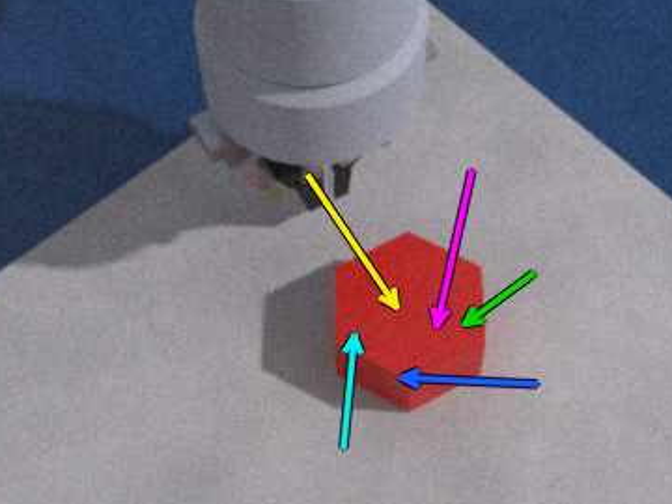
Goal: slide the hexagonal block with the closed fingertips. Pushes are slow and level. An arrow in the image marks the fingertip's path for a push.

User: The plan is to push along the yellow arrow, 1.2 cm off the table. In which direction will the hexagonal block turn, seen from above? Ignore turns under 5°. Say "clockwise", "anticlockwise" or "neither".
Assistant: neither

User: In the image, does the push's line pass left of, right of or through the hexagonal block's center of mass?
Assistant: Through it

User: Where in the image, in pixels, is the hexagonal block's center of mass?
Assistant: (408, 321)

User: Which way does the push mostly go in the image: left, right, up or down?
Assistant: down
